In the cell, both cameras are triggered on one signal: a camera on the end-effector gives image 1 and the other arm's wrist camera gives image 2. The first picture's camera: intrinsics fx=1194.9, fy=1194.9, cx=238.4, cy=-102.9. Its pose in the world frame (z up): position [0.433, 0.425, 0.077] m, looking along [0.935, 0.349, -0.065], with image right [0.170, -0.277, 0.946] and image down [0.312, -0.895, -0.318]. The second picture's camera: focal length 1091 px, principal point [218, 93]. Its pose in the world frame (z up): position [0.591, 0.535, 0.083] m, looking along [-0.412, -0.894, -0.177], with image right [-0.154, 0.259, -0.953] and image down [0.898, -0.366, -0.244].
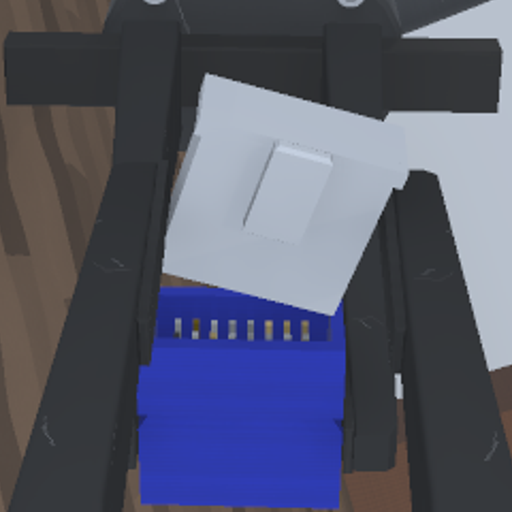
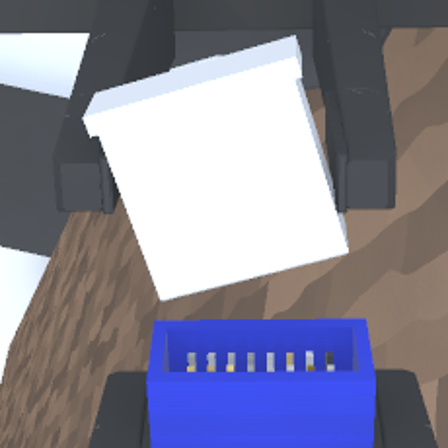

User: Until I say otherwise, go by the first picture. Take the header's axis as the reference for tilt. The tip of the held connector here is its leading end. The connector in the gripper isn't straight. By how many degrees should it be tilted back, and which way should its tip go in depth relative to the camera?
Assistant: 7°, tip toward the camera
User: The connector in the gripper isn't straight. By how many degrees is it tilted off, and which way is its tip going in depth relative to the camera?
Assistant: 7°, tip away from the camera
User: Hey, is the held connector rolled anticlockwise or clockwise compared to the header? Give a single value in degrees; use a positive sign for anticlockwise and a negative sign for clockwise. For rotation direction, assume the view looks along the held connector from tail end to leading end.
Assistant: -1
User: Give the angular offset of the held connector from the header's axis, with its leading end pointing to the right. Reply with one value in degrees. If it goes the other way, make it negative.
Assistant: -16
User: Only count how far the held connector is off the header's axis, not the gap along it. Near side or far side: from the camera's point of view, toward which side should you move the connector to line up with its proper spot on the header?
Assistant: Far side
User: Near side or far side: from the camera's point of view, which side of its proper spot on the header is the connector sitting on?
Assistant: Near side
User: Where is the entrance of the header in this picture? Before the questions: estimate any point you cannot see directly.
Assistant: [241, 317]
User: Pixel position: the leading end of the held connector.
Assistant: [244, 271]
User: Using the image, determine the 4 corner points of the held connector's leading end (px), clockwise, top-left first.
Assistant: [160, 226], [331, 271], [332, 318], [153, 272]
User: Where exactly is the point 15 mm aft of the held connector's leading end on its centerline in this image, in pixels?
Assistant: [288, 165]
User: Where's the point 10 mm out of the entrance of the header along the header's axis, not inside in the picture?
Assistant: [242, 241]
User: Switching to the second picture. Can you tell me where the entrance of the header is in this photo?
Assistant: [260, 349]
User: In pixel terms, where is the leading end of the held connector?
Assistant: [255, 263]
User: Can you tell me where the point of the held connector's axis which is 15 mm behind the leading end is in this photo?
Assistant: [208, 128]
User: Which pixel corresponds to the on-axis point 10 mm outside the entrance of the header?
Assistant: [259, 266]
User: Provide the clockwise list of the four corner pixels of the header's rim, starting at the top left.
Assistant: [166, 328], [353, 327], [360, 370], [161, 372]
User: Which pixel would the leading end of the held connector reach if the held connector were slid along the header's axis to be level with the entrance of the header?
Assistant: [256, 331]
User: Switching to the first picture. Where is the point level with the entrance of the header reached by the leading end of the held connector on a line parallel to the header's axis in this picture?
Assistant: [244, 336]
